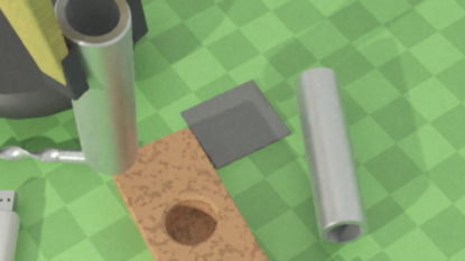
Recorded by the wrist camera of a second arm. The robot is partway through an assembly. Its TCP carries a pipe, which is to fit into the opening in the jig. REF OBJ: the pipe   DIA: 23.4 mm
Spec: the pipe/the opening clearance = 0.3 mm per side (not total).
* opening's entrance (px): (190, 220)
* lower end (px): (110, 150)
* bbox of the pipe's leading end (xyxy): [82, 126, 138, 175]
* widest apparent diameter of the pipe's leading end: 56 px
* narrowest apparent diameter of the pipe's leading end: 49 px
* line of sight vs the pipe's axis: 28.4 degrees
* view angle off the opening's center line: 31.7 degrees
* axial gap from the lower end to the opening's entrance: 25.3 mm
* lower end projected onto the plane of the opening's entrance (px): (123, 183)
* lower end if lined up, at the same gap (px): (182, 188)
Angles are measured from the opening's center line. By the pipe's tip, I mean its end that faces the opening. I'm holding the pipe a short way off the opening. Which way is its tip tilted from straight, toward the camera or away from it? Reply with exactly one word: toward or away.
away
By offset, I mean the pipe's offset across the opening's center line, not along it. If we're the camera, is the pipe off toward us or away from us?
away from us
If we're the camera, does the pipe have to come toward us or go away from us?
toward us
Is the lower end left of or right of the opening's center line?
left
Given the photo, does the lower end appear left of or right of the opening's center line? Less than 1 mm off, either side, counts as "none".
left
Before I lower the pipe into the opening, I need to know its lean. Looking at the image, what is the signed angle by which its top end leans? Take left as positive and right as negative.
-7.2°
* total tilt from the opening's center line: 12.5 degrees
